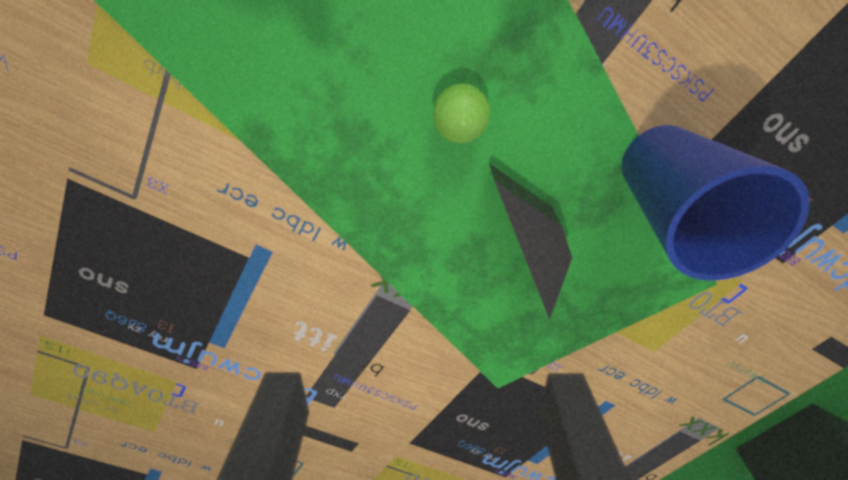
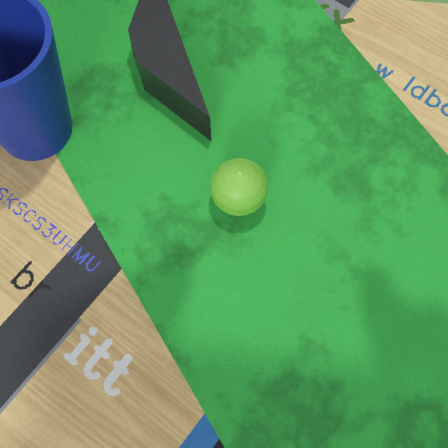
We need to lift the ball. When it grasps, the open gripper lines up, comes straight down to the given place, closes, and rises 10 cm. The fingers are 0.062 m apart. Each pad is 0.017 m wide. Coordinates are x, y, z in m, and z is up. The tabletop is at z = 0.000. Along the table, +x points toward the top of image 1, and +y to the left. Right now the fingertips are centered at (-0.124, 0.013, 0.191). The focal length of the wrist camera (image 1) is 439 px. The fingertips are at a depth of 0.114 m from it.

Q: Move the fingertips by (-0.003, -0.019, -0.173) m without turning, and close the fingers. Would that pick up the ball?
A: No
